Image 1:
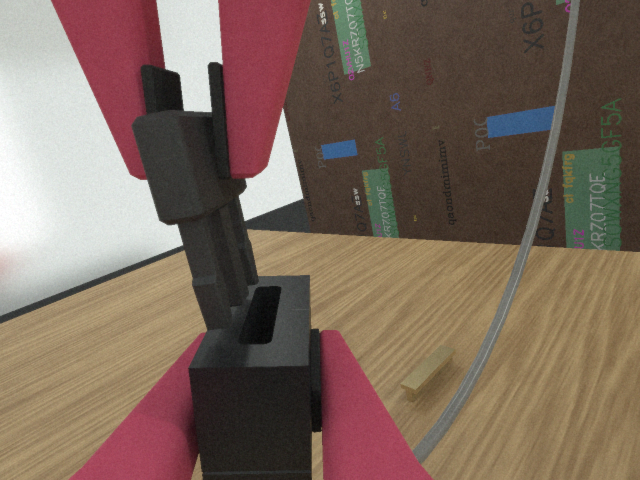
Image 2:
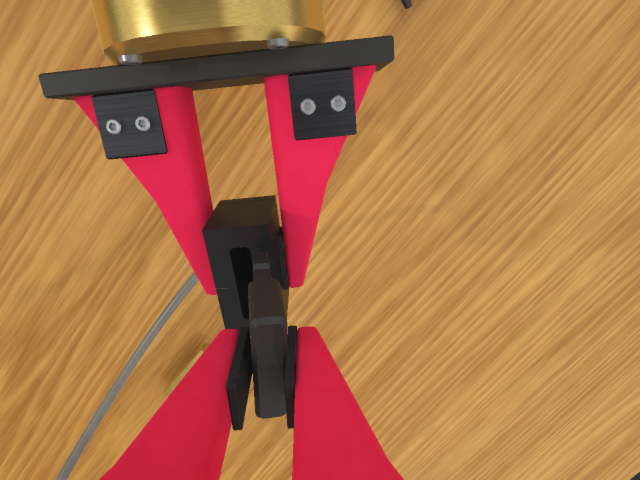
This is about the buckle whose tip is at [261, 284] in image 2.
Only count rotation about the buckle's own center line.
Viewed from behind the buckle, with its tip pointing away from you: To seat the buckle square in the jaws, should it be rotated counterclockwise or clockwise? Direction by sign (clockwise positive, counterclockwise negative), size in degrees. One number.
-3
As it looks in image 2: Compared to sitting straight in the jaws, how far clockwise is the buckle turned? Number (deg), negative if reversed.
3
